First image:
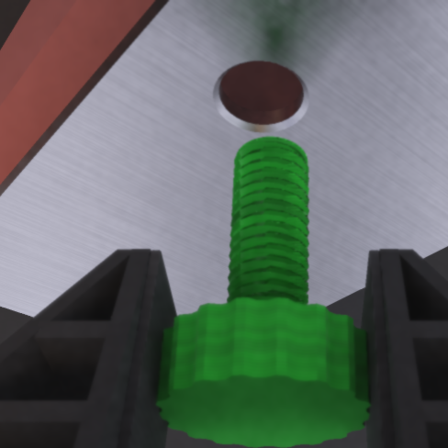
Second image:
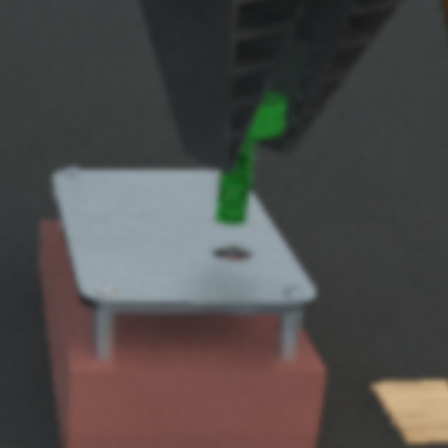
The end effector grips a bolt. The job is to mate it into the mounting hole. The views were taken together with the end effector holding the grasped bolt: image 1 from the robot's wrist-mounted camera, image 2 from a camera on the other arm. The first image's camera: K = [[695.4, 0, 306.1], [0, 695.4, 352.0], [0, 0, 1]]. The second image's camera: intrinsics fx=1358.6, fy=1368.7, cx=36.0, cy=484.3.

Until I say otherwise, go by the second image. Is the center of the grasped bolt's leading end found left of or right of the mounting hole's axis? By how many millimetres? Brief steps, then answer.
Tip at x=230, y=220, mounting hole at x=232, y=252
Gap along the axis ≈ 8.0 mm
Pushed straight in, it lands at x=227, y=253
Its miss has a component of 5.3 px left
Scale that way ≈ 4.21 px/mm
Offset = 5.3 / 4.21 = 1.3 mm
So: 1.3 mm left
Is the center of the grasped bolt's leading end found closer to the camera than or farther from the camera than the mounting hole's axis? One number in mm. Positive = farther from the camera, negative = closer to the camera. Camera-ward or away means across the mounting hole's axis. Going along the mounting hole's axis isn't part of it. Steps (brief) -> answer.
The second image: tip at x=230, y=220, mounting hole at x=232, y=252
The first image: tip at x=271, y=160, mounting hole at x=261, y=98
Let g be the gap along the axis, d the offset away from the second image's camera, and s the offset to the right in the second image
s ≈ -1.2 mm
In the second image it looks 7.3 mm out along the axis: 0.95 g + 0.33 d = 7.3
In the first image it looks 1.3 mm across the axis (right is positive): -0.77 d - 0.64 s = 1.3
Solving: g = 7.9 mm, d = -0.7 mm
So: -0.7
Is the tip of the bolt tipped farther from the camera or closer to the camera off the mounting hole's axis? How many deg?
0 deg
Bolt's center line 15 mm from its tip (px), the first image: x=268, y=283
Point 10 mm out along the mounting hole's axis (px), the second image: x=236, y=211
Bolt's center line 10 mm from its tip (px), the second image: x=234, y=179
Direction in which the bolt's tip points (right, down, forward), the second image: [-0.03, 0.87, 0.49]
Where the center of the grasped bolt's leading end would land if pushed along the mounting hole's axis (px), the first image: x=273, y=103
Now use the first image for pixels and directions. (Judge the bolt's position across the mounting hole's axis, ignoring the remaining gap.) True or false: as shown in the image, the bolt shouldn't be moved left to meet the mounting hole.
False
